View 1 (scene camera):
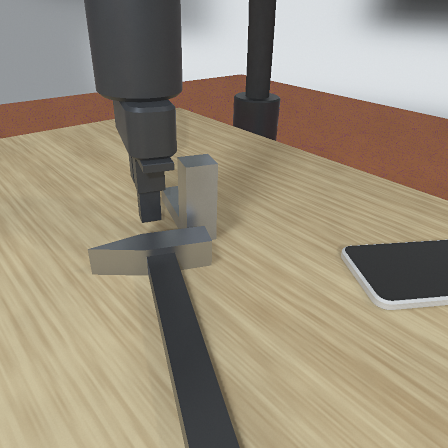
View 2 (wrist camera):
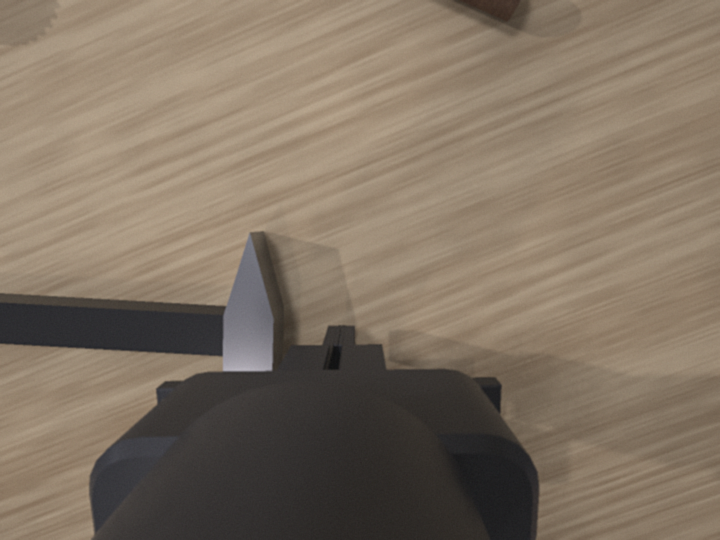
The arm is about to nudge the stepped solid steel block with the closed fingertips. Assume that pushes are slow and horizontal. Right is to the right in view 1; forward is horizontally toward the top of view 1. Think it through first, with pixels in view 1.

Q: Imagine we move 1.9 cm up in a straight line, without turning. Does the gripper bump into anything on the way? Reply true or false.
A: Path of the gripper's tip: (150, 218) to (148, 199)
Height above the table: 1.7 cm to 3.6 cm
Nothing is in the way.
Answer: false
